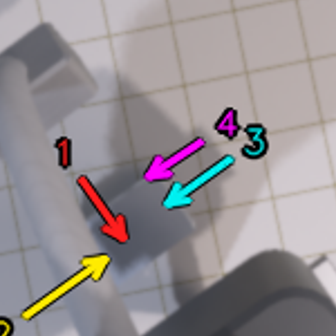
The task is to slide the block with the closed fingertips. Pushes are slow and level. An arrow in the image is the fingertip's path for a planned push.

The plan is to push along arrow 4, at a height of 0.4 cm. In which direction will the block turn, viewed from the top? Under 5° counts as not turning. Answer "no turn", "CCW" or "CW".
CCW
